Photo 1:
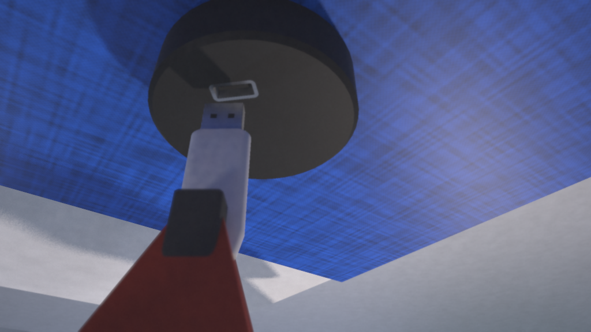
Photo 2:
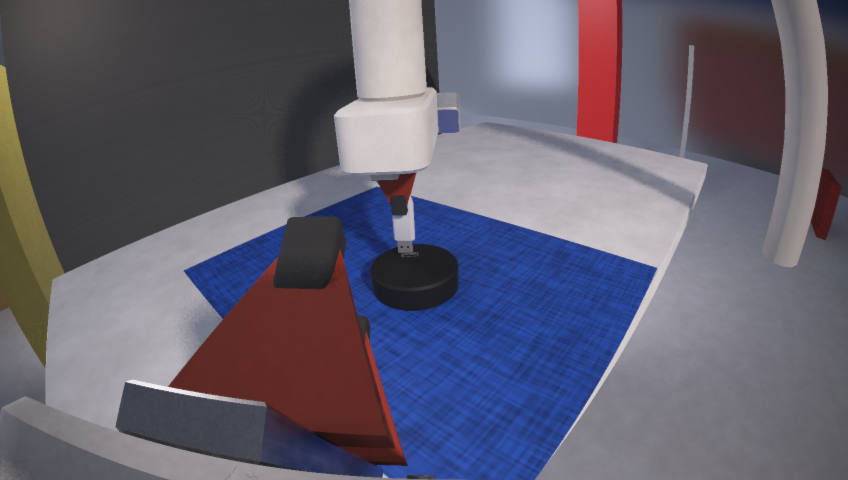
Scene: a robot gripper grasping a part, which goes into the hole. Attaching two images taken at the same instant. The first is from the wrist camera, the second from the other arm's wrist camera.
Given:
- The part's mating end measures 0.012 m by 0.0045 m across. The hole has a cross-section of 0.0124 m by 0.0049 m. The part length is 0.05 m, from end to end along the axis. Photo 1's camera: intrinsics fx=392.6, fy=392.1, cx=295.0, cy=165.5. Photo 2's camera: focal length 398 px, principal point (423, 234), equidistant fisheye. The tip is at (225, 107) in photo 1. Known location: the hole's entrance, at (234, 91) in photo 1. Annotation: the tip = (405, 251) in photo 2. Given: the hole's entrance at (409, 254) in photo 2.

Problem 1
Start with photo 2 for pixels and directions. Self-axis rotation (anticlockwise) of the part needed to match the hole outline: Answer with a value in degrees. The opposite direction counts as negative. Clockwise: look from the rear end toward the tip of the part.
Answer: 8
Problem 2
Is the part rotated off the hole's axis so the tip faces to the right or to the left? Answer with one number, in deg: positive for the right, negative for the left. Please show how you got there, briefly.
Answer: Tip at (405, 251)
30 mm back along its center line: (403, 218)
If it were straight, that would be at (402, 218)
The difference has a component of 0.6 px to the right
At about 1.25 px/mm, that's 0.6 / 1.25 = 0.5 mm
Its rear end leans asin(0.5 / 30) = 1° that way, so its tip points to the left
So: -1
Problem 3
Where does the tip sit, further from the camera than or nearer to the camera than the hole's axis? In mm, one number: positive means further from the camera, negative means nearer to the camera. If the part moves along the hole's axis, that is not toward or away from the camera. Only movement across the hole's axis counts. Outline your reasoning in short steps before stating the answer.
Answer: Photo 2: tip at (405, 251), hole at (409, 254)
Photo 1: tip at (225, 107), hole at (234, 91)
Let g be the gap along the axis, d the offset away from photo 2's camera, and s the offset to the right in photo 2
s ≈ -3.1 mm
In photo 2 it looks 2.8 mm out along the axis: 0.87 g + 0.49 d = 2.8
In photo 1 it looks 5.6 mm out along the axis: 0.69 g - 0.67 d - 0.28 s = 5.6
Solving: g = 4.6 mm, d = -2.4 mm
So: -2.4
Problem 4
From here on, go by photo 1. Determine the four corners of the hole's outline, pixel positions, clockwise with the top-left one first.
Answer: (212, 87), (251, 83), (255, 94), (217, 98)
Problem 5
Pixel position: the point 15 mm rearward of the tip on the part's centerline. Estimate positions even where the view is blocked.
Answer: (220, 144)
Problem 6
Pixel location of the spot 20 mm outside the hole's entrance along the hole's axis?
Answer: (227, 139)
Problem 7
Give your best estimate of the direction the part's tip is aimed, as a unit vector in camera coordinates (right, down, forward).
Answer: [-0.02, -0.80, 0.59]
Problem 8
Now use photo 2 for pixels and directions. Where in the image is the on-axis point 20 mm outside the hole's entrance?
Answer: (407, 233)
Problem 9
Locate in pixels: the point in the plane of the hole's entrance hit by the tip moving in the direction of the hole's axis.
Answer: (406, 256)
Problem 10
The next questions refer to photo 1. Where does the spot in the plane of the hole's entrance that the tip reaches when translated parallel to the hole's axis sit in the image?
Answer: (226, 97)
